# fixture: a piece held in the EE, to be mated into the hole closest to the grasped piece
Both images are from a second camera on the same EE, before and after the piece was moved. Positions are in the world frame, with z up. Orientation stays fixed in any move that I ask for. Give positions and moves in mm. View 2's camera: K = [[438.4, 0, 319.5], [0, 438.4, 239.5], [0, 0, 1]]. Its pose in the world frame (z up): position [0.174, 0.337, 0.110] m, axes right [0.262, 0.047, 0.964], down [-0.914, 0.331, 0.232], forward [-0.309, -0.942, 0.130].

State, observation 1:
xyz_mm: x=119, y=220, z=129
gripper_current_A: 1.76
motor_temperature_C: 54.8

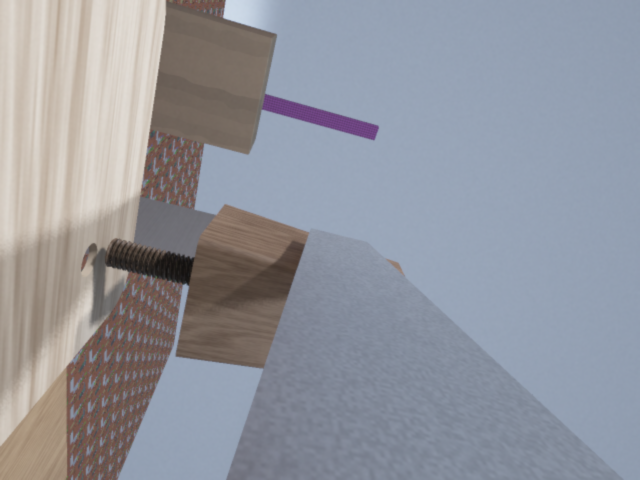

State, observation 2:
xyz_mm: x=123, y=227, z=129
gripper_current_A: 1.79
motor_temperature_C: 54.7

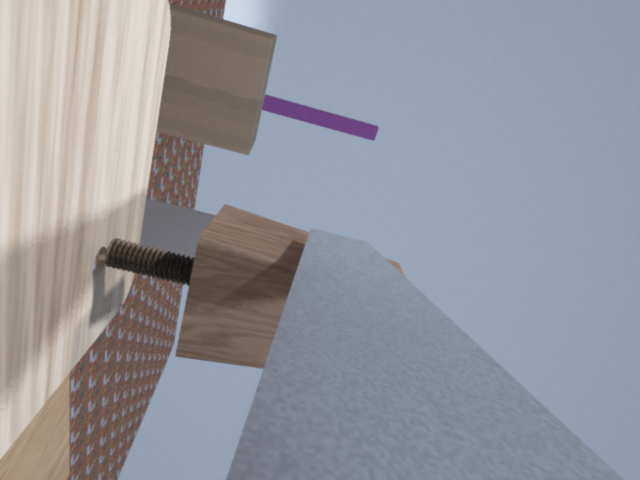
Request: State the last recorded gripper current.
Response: 1.79 A
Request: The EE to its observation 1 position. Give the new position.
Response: x=119, y=220, z=129
